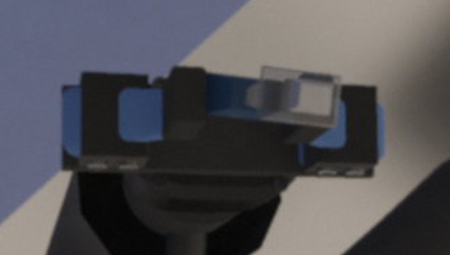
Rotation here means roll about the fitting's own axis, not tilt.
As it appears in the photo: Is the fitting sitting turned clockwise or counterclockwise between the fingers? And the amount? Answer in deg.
4° clockwise
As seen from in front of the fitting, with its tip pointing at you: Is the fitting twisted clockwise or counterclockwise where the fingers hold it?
Clockwise
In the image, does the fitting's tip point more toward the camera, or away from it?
Toward
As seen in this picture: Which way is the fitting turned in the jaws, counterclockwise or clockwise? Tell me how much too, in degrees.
4° clockwise
